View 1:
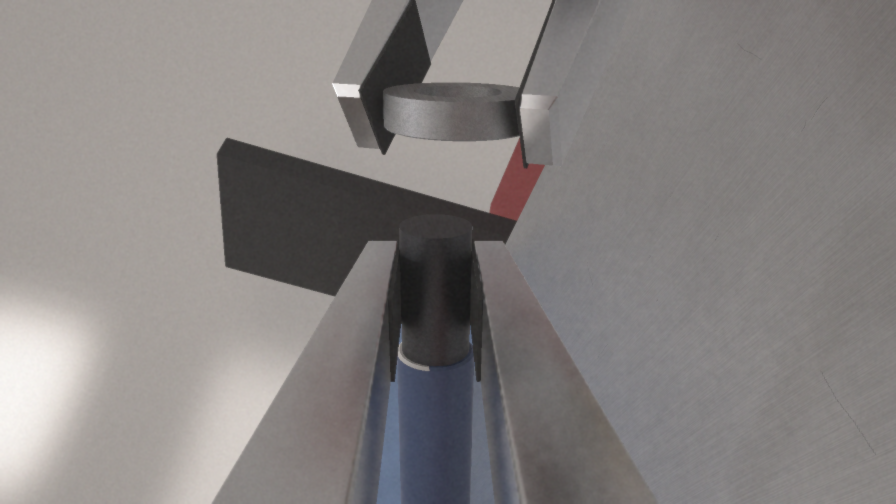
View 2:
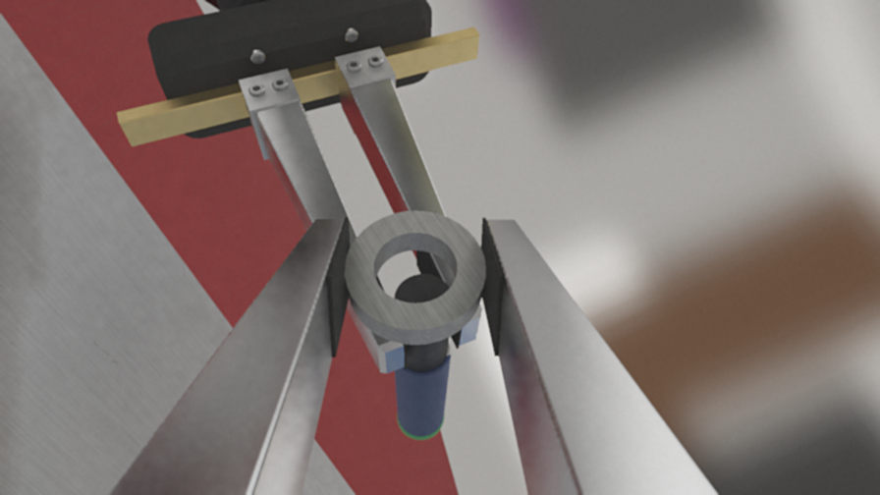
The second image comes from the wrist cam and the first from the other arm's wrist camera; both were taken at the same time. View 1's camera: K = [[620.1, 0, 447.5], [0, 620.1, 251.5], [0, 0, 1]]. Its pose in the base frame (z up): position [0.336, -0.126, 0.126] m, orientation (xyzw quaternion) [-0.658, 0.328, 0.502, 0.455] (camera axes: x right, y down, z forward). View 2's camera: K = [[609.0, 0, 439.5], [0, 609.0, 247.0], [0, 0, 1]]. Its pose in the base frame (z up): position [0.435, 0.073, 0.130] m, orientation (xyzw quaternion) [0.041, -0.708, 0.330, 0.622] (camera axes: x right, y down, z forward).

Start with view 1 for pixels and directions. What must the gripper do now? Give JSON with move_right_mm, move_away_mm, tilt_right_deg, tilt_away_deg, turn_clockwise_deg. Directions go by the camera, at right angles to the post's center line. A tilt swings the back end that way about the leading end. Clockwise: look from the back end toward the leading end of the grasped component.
{"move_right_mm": -4.6, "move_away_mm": -6.1, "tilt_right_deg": 0, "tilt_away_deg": 0, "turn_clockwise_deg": 0}

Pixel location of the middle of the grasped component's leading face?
(458, 126)

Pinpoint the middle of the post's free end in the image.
(435, 225)

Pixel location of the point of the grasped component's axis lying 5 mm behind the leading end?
(458, 102)

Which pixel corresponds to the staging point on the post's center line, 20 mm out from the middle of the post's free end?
(435, 131)

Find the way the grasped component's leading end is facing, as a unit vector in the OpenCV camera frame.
[-0.01, 0.93, 0.37]

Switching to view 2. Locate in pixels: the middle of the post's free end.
(423, 298)

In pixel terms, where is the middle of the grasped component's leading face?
(415, 283)

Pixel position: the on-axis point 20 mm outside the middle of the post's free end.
(424, 257)

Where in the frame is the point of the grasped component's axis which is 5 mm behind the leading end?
(415, 272)

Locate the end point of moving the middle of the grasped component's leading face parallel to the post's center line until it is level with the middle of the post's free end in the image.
(415, 323)

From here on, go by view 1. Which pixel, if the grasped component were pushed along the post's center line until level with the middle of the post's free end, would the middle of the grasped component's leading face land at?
(456, 216)
